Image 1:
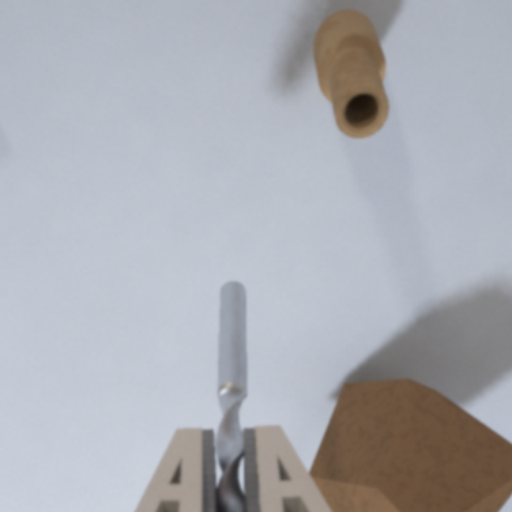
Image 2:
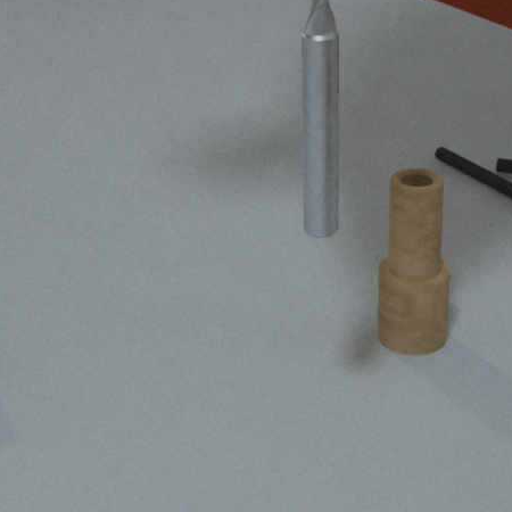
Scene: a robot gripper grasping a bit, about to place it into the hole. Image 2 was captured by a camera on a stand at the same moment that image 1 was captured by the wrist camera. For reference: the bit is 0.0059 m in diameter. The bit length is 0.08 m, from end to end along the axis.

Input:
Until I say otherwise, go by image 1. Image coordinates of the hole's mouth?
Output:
[362, 112]

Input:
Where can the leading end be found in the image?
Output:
[233, 290]

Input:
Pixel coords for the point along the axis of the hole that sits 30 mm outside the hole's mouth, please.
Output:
[380, 184]

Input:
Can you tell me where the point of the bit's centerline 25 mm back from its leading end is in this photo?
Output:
[232, 360]

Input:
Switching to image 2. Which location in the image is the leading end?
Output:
[321, 231]

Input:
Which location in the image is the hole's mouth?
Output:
[416, 178]

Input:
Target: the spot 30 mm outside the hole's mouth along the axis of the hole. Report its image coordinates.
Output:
[421, 36]

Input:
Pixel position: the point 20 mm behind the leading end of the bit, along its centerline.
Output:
[320, 123]

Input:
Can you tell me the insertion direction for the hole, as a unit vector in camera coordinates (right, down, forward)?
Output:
[0.04, 0.91, 0.42]

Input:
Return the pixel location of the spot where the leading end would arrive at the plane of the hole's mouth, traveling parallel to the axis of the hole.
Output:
[321, 274]

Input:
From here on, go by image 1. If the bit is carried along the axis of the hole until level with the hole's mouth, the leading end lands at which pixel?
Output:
[233, 269]

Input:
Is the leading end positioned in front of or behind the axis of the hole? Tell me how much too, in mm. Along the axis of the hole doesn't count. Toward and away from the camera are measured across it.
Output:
behind, 31.6 mm

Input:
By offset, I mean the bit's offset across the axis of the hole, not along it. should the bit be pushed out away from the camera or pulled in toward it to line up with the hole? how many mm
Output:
pulled in toward the camera, 31.6 mm

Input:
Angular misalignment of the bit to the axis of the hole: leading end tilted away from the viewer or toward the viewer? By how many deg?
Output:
toward, 0.1 degrees
